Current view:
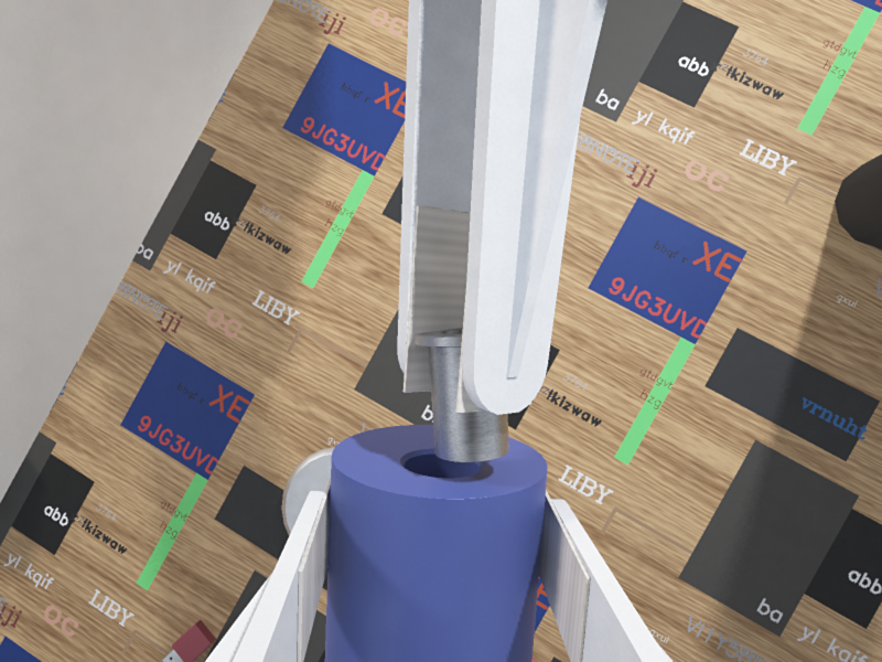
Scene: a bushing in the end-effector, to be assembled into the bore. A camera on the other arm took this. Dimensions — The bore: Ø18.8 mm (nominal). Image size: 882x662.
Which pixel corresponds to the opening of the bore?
(442, 462)
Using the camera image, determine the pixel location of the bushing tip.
(472, 450)
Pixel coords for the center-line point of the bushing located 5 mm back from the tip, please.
(470, 429)
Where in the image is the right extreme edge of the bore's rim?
(479, 464)
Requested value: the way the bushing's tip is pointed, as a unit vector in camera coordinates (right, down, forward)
[0.06, 0.99, 0.09]
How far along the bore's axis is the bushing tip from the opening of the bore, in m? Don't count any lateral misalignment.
0.006 m
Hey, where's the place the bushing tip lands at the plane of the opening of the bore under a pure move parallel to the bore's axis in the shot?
(470, 475)
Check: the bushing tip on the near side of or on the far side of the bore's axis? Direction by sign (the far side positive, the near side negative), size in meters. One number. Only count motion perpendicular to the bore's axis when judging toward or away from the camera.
-0.007
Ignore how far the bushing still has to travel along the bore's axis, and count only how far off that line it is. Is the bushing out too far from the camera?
No
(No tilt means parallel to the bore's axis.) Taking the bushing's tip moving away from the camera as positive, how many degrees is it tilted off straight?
-2°
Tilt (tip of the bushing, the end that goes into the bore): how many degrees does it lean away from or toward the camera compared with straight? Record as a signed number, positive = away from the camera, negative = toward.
-2°
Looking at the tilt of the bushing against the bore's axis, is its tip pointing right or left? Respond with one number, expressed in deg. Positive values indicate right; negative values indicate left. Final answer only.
7
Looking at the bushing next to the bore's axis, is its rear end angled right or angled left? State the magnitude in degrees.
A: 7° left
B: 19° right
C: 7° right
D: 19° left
A
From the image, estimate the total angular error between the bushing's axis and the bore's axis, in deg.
7
